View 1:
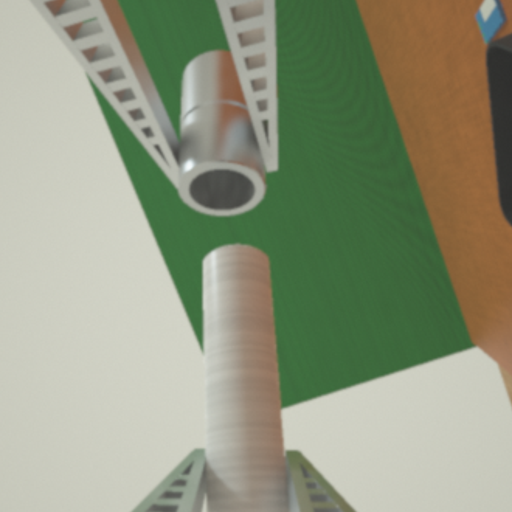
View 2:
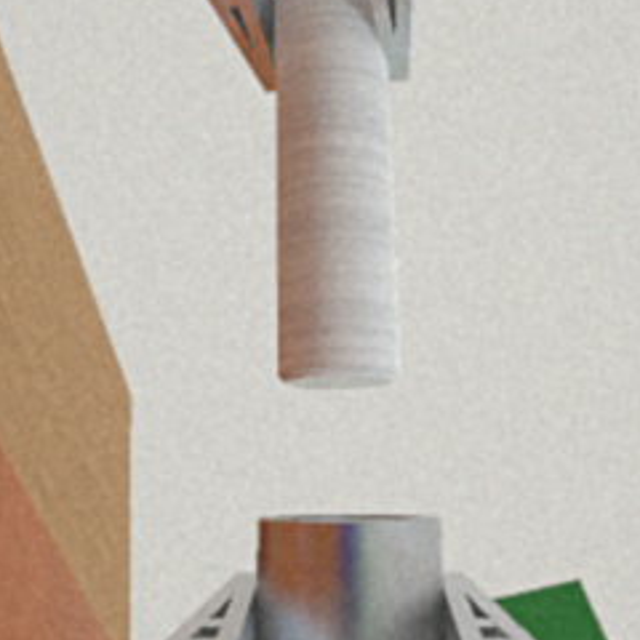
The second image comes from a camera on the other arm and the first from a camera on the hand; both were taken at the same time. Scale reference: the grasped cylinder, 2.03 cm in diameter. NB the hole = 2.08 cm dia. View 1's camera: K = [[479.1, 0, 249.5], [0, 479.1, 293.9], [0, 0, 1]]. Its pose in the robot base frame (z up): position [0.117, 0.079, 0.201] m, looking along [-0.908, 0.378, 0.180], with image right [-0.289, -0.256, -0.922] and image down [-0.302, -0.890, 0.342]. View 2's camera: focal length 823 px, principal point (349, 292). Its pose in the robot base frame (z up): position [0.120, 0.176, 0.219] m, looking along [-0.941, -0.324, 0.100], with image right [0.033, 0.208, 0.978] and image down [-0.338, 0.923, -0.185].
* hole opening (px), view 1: (222, 191)
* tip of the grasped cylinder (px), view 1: (235, 260)
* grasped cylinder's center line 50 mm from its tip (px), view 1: (243, 424)
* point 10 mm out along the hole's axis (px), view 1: (222, 217)
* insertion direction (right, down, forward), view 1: [-0.03, -0.90, 0.43]
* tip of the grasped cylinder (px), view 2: (338, 383)
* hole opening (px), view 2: (349, 516)
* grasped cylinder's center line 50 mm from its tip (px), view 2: (332, 104)
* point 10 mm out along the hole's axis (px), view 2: (349, 448)
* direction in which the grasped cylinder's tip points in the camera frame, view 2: [0.03, 0.97, -0.23]
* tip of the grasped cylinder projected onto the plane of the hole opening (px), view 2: (338, 515)
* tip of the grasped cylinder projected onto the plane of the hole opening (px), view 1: (234, 204)
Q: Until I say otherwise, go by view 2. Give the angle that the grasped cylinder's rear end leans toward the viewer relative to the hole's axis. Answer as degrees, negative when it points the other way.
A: 0.0
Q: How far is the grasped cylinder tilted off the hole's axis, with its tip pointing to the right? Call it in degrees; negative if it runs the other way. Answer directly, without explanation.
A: 1.5
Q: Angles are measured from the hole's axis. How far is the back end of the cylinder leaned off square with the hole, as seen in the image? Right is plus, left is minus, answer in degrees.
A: -1.5°
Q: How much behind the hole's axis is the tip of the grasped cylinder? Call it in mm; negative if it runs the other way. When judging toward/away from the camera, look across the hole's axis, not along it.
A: 7.7
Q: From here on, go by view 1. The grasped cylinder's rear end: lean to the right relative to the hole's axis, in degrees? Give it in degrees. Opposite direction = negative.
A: 1.4
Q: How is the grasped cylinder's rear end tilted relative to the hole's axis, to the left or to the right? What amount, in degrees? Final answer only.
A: right, 1.4 deg
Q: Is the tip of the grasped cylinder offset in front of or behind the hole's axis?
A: behind
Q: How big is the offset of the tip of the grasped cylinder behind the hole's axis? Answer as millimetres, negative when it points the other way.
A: 6.9
